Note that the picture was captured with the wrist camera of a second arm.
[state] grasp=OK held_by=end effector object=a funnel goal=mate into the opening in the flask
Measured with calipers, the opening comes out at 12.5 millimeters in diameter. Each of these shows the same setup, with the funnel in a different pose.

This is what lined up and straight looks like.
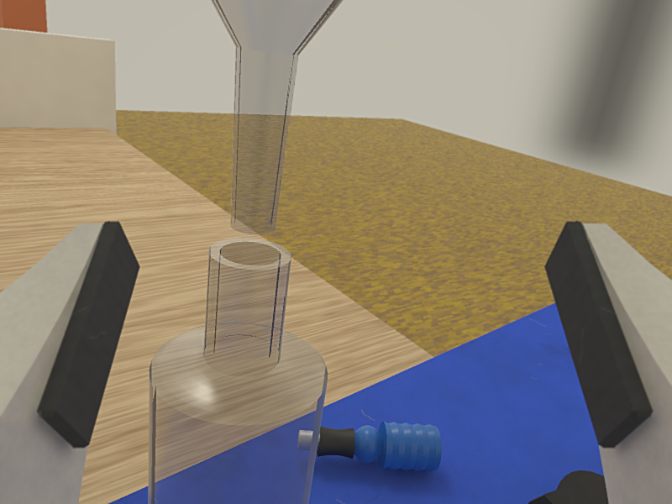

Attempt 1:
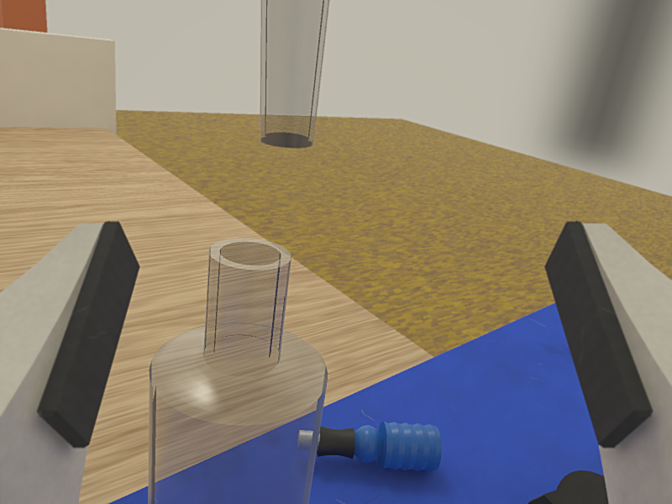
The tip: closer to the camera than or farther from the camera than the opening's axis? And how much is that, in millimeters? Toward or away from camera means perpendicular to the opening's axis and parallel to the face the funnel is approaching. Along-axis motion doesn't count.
closer, 12.9 mm
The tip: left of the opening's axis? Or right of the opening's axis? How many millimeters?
right, 4.7 mm
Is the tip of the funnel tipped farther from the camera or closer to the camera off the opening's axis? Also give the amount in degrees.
farther, 1°

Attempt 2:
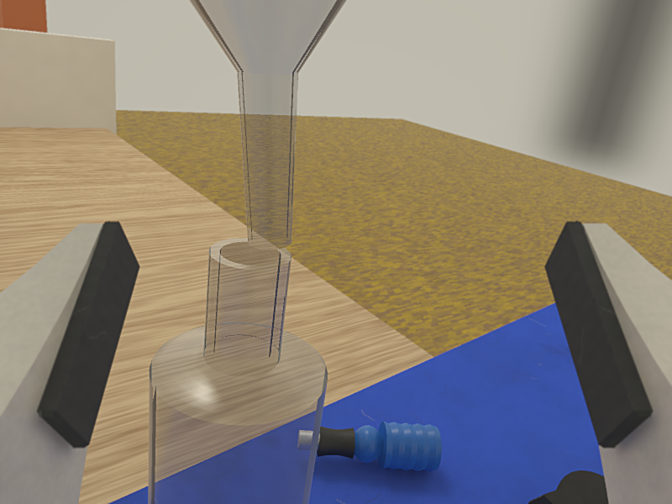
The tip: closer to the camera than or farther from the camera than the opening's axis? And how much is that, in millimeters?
farther, 1.5 mm
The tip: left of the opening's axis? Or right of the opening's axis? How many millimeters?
right, 3.7 mm

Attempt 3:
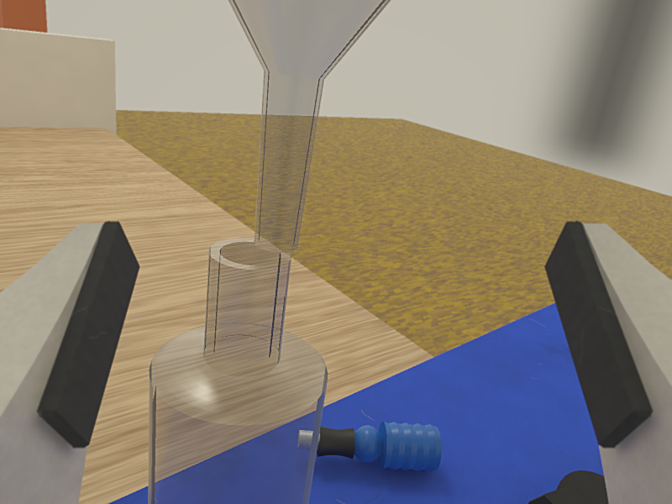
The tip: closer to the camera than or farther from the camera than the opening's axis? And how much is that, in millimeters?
farther, 0.3 mm
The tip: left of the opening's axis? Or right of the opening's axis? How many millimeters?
right, 5.0 mm
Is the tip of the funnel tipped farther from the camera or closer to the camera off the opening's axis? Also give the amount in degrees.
closer, 2°

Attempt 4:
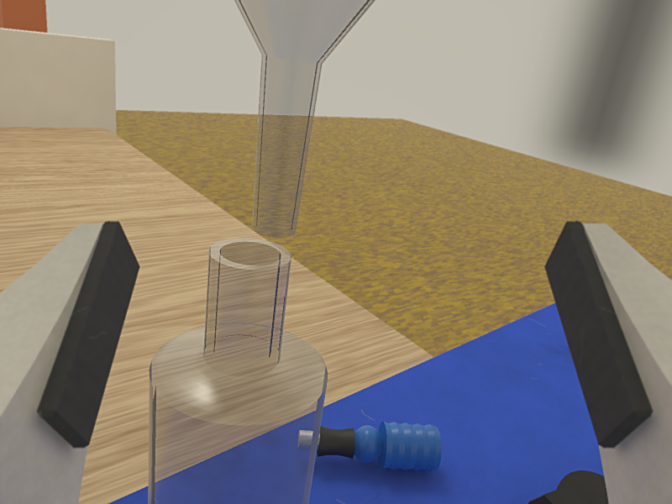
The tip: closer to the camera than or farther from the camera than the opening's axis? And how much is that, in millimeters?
farther, 1.7 mm
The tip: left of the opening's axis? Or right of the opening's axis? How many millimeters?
right, 4.3 mm
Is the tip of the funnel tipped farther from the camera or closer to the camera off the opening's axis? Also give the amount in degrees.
0°

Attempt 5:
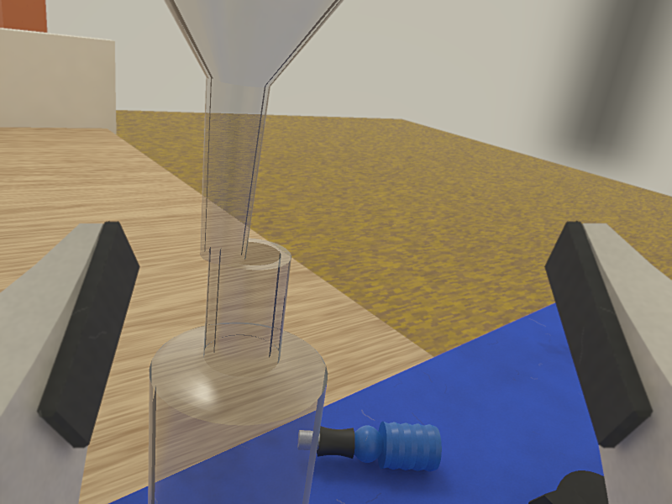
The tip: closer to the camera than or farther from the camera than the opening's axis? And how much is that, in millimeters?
closer, 2.9 mm
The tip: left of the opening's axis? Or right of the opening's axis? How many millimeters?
left, 5.4 mm
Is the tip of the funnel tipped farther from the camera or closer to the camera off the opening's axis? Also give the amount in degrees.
farther, 1°

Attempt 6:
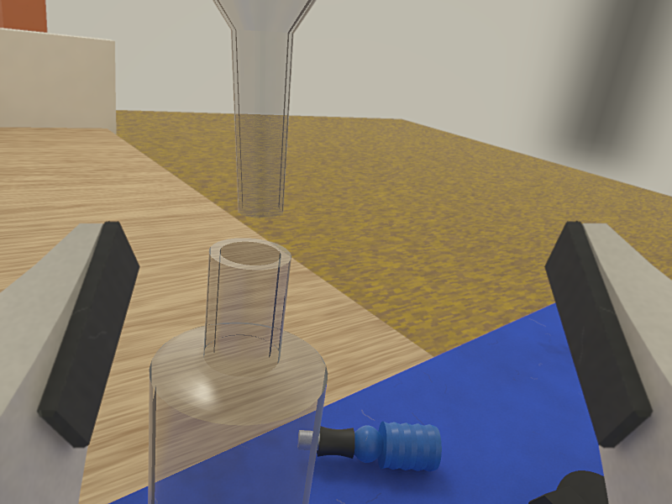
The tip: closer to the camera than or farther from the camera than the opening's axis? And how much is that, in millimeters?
farther, 0.6 mm
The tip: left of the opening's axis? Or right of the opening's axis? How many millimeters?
right, 1.3 mm
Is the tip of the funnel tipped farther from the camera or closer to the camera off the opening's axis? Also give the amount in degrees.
closer, 2°

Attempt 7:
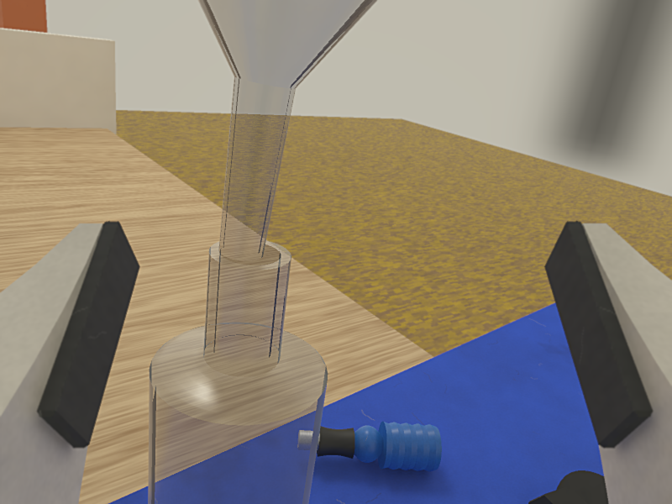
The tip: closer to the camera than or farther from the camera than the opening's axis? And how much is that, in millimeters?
closer, 1.2 mm
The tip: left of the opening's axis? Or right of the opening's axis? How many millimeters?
left, 1.9 mm
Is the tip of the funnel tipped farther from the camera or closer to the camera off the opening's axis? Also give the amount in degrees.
closer, 1°
